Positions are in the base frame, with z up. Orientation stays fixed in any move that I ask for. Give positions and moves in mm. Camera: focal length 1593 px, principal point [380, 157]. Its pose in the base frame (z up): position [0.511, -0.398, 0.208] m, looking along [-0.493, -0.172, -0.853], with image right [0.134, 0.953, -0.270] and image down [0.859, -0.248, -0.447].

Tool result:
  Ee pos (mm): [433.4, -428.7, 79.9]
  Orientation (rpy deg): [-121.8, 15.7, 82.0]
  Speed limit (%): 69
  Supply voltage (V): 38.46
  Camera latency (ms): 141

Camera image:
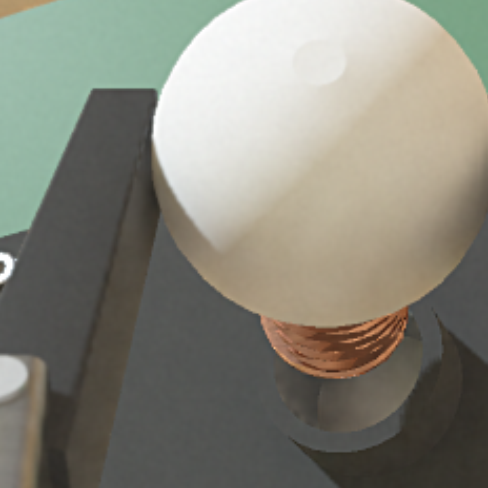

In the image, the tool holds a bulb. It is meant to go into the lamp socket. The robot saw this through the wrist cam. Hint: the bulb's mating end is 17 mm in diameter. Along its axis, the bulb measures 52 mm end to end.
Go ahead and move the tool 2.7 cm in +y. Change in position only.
[0.0, 27.0, 0.0]

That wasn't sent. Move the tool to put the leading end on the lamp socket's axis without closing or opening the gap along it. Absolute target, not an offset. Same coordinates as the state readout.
[434.8, -430.4, 79.9]
